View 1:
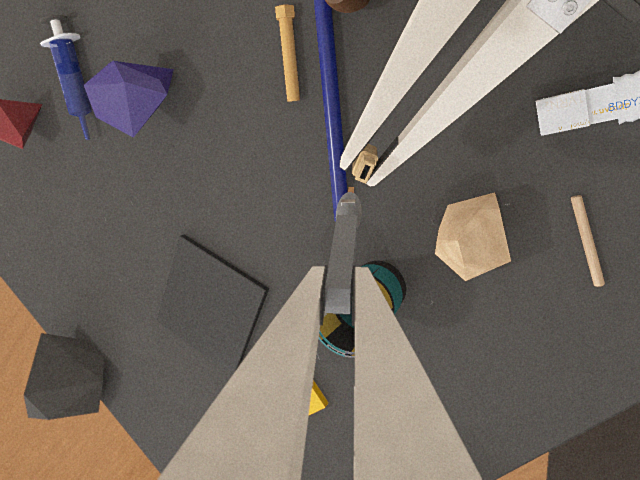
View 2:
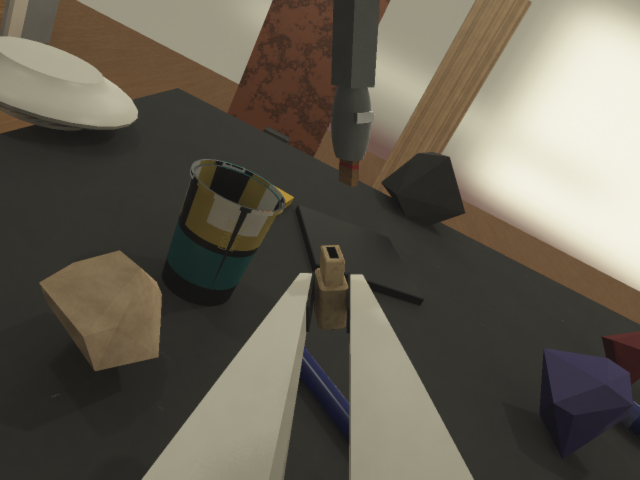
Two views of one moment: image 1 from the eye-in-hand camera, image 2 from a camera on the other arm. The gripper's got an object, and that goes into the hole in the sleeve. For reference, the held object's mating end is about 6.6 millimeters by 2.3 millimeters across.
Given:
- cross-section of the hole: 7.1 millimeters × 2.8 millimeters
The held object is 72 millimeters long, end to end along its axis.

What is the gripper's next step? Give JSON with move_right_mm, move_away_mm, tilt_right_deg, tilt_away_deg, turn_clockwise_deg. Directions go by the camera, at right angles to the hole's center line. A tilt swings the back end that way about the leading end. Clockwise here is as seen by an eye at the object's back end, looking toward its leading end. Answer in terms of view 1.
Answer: {"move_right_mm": 5.8, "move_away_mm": -2.4, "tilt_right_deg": 2, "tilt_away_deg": -5, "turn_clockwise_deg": 22}
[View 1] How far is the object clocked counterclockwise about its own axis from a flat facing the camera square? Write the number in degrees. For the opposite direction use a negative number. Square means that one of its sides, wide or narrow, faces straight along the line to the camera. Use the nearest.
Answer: 6.2
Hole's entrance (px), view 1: x=365, y=172
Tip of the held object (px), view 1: x=351, y=193
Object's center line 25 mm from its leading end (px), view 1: x=347, y=223
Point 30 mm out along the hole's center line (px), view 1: x=365, y=197
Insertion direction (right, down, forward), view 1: [0.07, -0.46, 0.89]
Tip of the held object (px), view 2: x=348, y=183
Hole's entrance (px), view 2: x=332, y=252
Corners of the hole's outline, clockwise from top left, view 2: x=326, y=247, x=334, y=246, x=339, y=258, x=329, y=258
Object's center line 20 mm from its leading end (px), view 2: x=351, y=112
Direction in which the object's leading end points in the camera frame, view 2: [-0.02, 0.92, 0.39]
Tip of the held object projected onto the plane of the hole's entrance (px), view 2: x=344, y=244
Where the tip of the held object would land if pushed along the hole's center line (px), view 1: x=352, y=177
